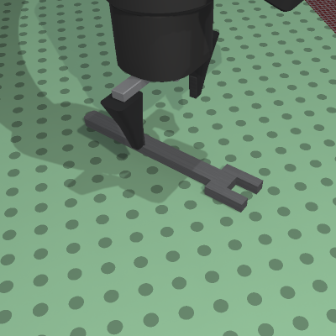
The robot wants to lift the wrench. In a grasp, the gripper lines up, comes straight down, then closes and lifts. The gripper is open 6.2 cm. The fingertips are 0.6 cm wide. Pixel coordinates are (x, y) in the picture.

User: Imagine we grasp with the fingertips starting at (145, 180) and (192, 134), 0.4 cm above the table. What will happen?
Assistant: It's held firmly, and lifts cleanly.
